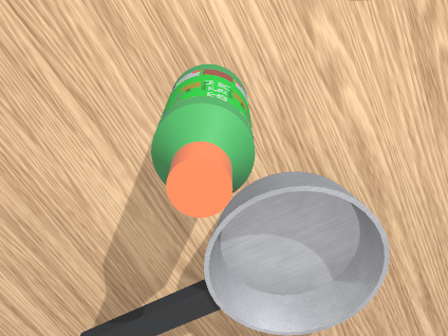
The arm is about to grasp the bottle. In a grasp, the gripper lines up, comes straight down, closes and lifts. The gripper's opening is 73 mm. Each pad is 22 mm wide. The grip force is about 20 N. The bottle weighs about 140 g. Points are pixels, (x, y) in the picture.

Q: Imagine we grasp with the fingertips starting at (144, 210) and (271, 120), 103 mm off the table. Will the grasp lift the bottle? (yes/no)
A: yes
